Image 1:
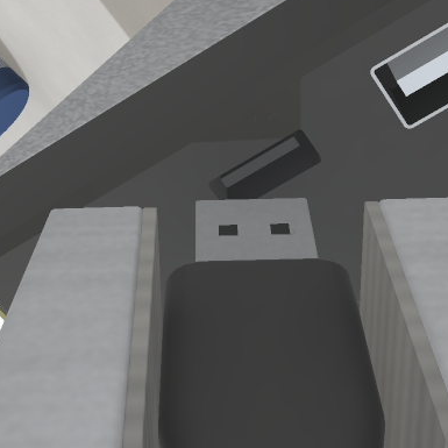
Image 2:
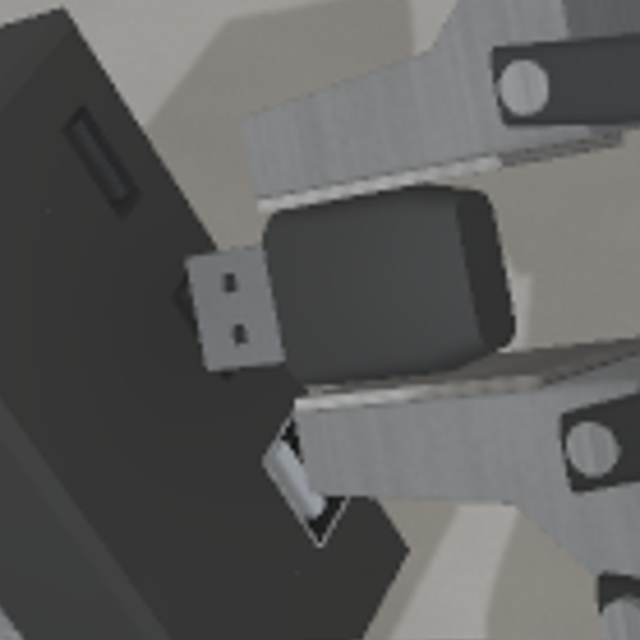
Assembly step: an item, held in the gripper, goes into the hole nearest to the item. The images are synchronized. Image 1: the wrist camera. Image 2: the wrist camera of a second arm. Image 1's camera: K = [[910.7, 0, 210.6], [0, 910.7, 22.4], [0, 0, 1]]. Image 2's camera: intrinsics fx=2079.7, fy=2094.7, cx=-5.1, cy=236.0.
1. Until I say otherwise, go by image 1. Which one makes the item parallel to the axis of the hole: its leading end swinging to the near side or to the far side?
far side
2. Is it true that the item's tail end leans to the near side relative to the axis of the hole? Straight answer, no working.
no
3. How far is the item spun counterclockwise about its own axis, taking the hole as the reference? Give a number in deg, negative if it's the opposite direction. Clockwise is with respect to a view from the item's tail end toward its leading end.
-32
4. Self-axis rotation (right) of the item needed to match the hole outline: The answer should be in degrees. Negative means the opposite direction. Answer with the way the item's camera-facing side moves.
-32
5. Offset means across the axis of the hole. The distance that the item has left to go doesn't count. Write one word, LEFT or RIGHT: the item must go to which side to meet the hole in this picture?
RIGHT
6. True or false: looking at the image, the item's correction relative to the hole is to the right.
True
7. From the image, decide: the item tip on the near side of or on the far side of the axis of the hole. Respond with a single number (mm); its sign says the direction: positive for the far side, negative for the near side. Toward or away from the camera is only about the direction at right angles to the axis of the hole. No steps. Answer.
+3.2
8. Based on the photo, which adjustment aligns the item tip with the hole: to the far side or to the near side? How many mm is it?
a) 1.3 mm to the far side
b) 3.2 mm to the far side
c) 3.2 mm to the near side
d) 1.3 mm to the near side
c
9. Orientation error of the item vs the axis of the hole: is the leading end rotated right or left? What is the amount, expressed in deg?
1° right
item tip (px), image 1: (251, 215)
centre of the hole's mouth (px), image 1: (264, 172)
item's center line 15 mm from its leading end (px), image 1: (259, 309)
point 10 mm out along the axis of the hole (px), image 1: (272, 222)
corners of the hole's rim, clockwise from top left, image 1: (206, 183), (300, 128), (323, 160), (229, 214)
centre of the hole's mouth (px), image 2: (208, 326)
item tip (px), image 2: (208, 311)
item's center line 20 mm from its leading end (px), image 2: (357, 289)
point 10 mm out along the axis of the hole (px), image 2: (281, 316)
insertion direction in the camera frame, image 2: [-0.68, 0.13, 0.72]
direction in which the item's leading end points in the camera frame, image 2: [-0.65, 0.14, 0.75]
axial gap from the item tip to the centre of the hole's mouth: 3.3 mm
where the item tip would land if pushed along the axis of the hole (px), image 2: (185, 315)
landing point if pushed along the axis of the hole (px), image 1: (249, 199)
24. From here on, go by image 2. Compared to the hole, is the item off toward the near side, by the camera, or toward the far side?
Toward the near side, 3.5 mm.
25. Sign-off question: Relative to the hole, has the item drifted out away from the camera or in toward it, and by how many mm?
In toward the camera, 3.5 mm
